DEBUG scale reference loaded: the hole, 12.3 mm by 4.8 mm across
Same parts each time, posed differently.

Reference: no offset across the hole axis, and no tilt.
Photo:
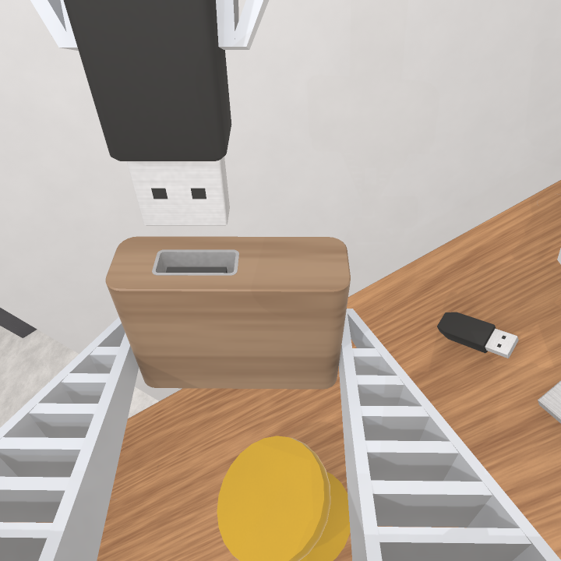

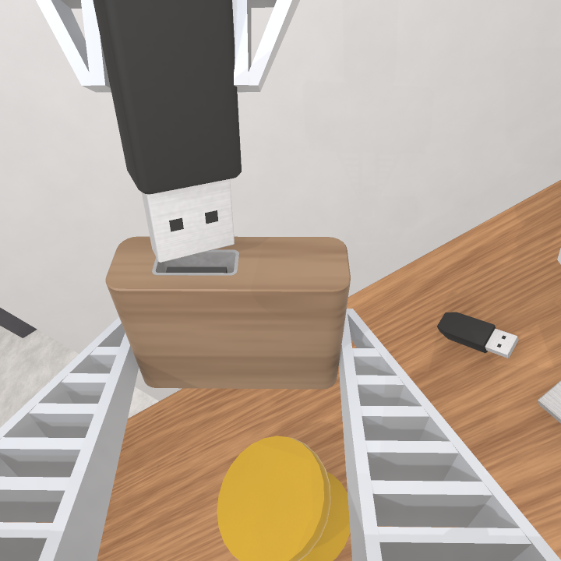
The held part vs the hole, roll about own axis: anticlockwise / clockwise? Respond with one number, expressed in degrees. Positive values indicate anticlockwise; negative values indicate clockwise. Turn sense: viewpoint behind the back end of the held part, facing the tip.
27
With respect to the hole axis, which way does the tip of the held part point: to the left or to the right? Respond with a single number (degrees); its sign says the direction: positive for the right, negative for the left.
-3
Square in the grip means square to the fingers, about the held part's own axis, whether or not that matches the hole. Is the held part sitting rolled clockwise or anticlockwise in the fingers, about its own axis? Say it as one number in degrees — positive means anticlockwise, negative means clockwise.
27
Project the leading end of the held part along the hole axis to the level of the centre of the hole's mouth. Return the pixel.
(196, 262)

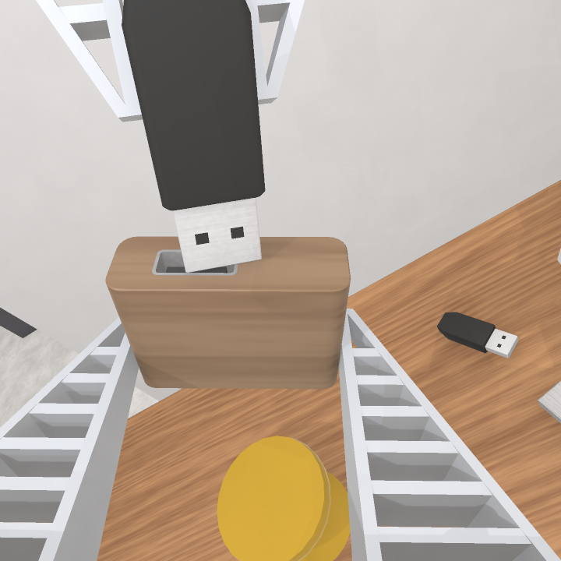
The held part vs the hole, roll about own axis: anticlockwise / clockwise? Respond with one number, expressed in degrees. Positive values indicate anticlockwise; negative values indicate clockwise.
15
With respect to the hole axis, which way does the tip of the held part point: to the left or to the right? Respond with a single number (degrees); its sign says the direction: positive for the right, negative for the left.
1
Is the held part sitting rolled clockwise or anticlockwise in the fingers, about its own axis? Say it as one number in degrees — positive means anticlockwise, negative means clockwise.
0
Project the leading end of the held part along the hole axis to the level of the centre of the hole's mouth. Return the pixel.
(222, 261)
